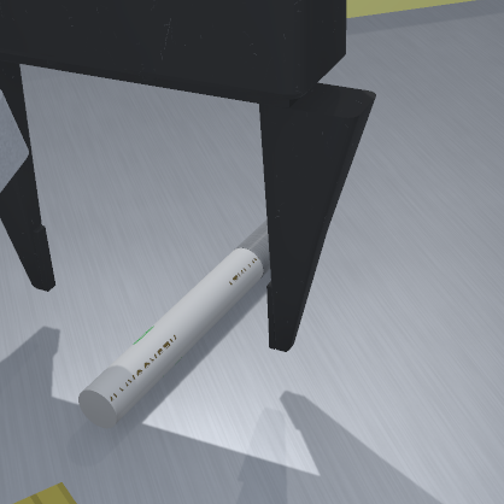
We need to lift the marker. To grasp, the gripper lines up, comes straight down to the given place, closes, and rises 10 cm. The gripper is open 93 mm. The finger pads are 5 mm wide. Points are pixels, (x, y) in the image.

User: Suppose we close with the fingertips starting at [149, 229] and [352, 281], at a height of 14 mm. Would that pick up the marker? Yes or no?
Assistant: No
